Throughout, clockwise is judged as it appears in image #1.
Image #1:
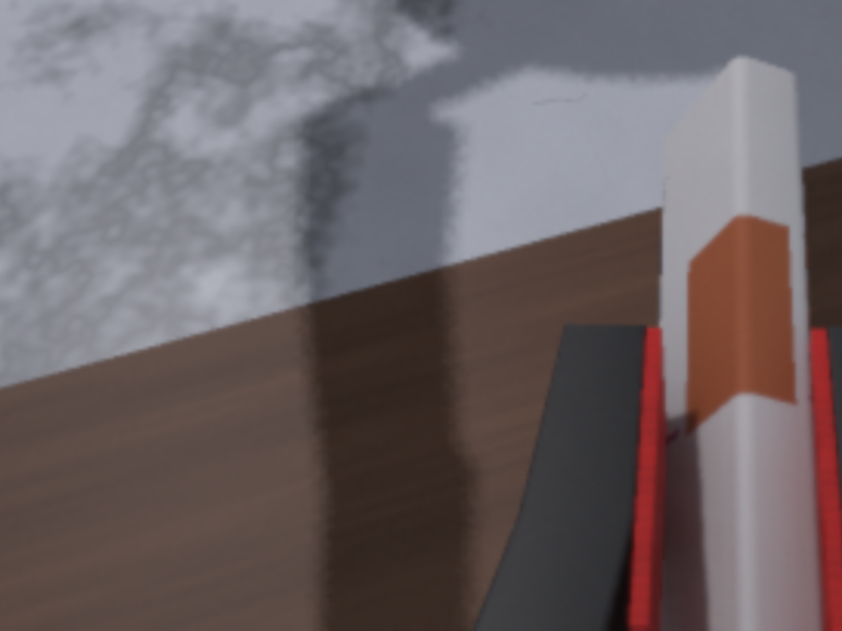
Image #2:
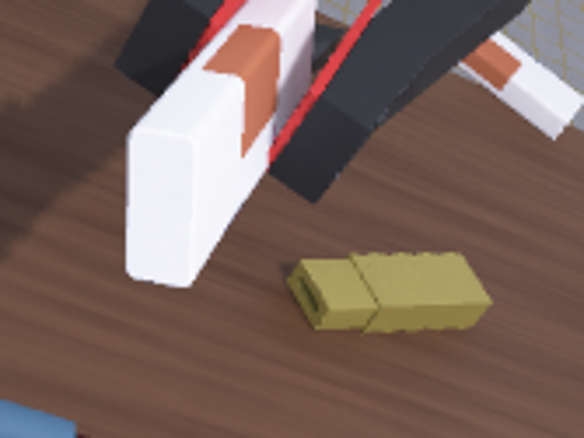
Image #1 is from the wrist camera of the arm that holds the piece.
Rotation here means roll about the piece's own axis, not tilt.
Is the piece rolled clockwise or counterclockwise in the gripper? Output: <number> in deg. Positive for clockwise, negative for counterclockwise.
+28
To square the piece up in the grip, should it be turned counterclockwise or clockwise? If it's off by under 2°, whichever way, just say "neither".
Counterclockwise
